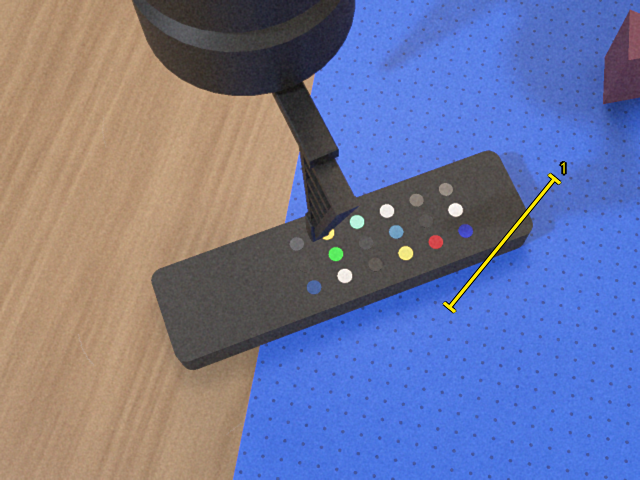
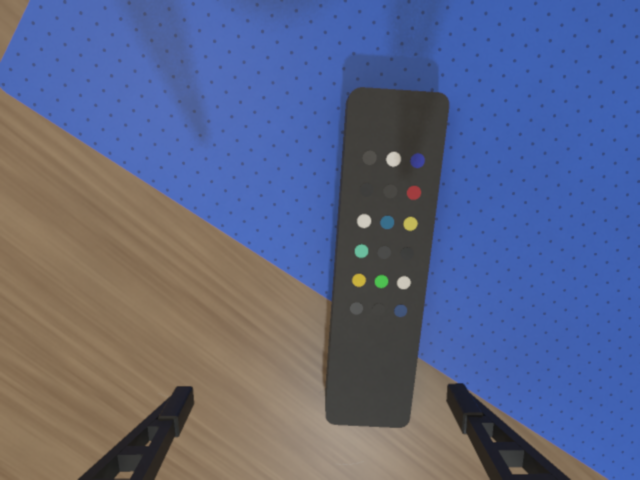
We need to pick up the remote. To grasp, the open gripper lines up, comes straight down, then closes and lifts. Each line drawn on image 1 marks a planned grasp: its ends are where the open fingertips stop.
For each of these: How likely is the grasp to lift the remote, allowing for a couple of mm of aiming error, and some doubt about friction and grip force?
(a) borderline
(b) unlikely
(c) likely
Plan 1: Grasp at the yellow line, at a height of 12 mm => b
